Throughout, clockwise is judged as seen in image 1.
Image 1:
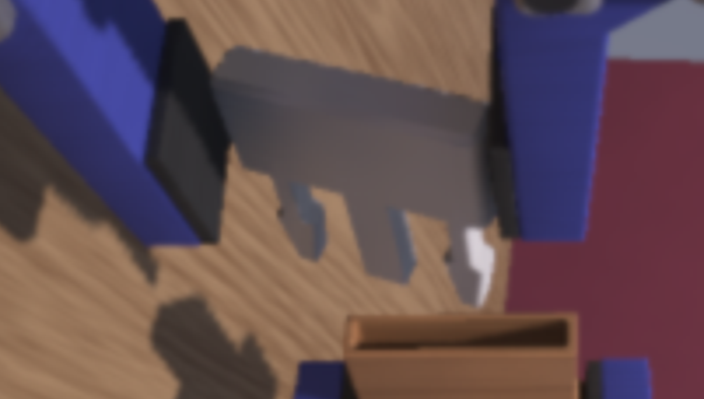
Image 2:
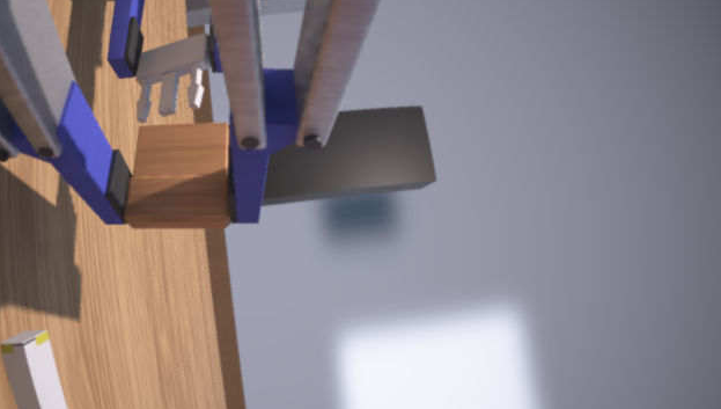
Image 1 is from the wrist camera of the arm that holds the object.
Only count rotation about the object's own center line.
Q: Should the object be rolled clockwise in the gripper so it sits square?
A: No
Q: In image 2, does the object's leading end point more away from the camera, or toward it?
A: Toward
